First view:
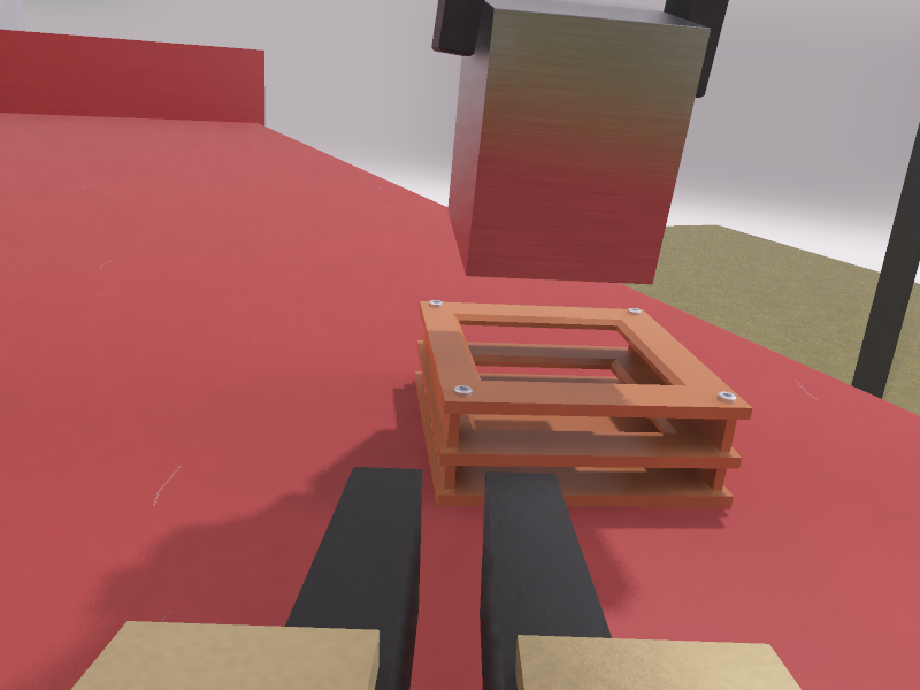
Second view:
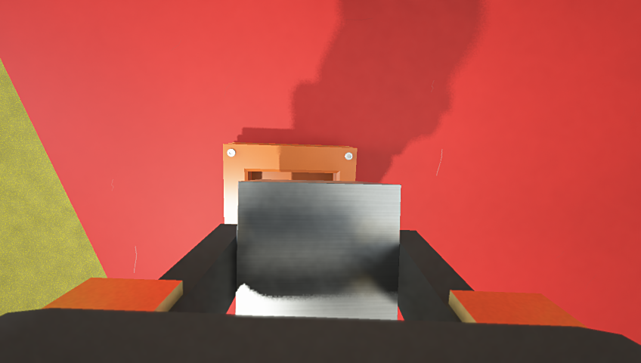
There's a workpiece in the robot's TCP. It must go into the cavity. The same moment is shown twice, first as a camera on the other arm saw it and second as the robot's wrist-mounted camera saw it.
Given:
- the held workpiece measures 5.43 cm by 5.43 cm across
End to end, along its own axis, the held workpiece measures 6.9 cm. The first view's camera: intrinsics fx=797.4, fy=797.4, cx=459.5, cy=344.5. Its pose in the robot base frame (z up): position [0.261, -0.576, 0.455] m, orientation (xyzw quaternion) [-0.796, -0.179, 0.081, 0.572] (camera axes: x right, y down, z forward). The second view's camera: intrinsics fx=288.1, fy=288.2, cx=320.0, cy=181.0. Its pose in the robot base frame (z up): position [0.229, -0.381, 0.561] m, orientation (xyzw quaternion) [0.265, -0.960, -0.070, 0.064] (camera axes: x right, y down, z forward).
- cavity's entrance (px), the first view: (558, 346)
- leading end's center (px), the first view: (541, 245)
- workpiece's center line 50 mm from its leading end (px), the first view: (567, 79)
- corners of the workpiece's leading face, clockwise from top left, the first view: (447, 211), (602, 220), (652, 284), (465, 276)
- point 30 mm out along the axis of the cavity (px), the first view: (569, 257)
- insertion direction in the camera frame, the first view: [-0.08, 0.94, 0.33]
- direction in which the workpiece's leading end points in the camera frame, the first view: [-0.09, 0.88, 0.47]
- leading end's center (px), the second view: (309, 227)
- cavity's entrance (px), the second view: (291, 215)
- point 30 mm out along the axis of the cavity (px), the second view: (291, 230)
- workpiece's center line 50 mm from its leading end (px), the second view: (315, 249)
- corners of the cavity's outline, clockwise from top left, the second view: (247, 171), (336, 173), (333, 256), (247, 256)
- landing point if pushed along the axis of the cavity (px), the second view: (306, 211)
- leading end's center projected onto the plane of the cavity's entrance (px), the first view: (530, 348)
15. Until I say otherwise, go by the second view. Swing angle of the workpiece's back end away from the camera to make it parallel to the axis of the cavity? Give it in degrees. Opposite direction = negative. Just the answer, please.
9
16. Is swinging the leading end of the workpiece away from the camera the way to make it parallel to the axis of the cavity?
no
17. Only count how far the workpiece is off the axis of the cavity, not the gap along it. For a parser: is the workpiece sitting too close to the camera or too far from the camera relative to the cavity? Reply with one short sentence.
It is too close to the camera.
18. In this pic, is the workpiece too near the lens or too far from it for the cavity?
Too near
